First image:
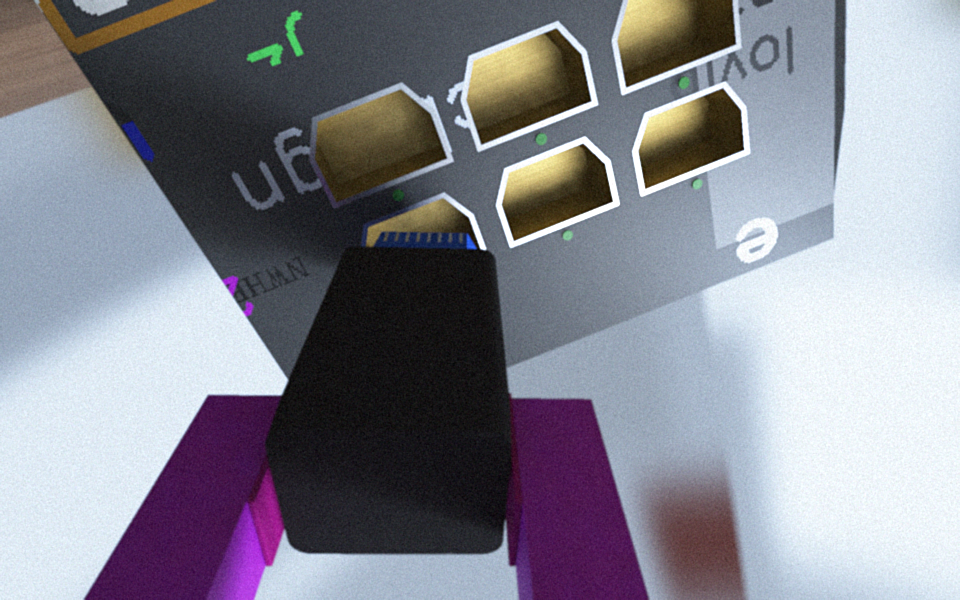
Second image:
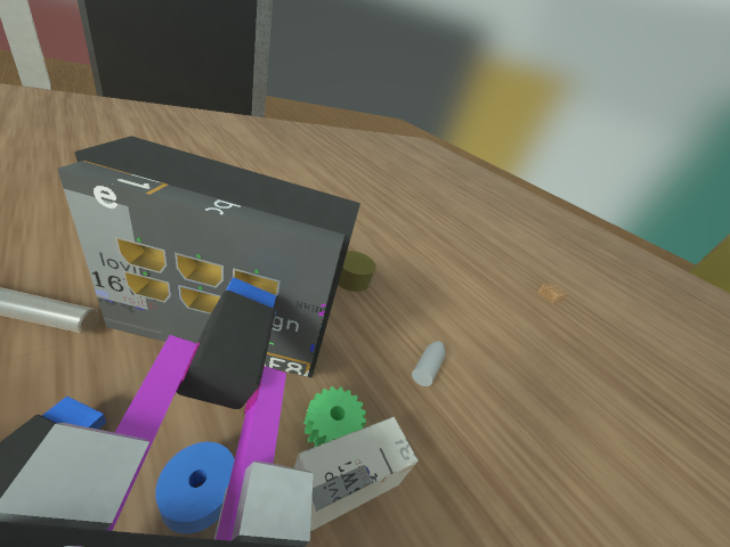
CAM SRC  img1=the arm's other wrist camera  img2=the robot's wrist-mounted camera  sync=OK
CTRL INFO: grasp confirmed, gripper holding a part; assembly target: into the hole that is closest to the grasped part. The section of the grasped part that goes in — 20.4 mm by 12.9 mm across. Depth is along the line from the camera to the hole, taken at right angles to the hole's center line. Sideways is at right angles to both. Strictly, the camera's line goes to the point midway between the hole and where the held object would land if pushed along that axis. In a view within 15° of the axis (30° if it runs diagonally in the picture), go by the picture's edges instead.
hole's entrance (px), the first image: (419, 244)
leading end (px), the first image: (425, 265)
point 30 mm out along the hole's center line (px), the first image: (438, 324)
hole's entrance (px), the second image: (255, 286)
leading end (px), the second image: (249, 295)
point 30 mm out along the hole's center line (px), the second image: (227, 330)
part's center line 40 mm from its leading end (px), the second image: (225, 367)
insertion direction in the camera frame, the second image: [0.09, -0.56, 0.82]
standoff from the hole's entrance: 8 mm
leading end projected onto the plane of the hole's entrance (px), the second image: (256, 285)
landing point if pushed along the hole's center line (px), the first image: (421, 248)

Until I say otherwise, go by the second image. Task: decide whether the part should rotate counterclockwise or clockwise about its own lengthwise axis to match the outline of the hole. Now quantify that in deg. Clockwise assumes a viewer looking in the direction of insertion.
counterclockwise, 20°

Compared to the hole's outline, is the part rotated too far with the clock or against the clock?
with

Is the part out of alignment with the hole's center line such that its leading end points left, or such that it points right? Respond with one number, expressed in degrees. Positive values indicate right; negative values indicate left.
-9

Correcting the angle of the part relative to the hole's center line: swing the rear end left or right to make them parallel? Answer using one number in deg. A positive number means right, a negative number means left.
-9
